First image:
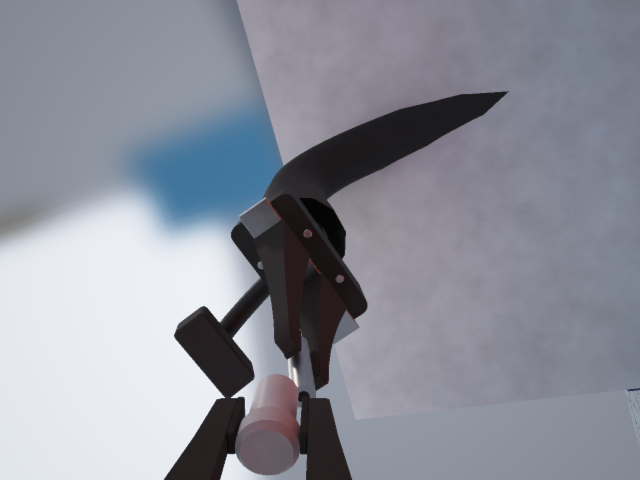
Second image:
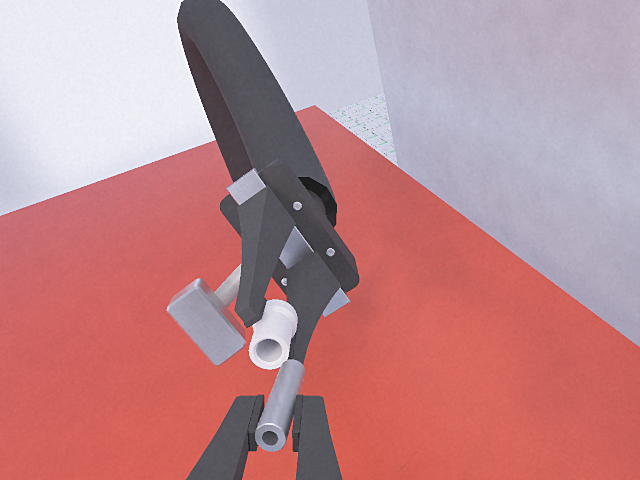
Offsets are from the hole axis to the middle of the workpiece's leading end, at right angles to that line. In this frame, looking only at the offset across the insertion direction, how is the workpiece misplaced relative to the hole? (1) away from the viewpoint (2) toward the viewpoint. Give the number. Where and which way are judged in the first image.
1
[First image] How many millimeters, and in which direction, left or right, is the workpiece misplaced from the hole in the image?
8.1 mm, right
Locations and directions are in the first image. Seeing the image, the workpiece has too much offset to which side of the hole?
The right
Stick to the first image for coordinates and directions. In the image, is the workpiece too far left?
No
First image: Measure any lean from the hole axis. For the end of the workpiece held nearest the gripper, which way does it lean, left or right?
left
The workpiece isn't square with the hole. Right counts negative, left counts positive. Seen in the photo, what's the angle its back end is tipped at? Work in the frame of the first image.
7°
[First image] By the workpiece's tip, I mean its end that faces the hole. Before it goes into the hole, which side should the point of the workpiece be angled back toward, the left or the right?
It should be angled back toward the left.
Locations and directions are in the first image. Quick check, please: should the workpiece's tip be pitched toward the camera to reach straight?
Yes
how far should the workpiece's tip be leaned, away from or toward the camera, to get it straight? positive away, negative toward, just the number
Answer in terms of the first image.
-3°
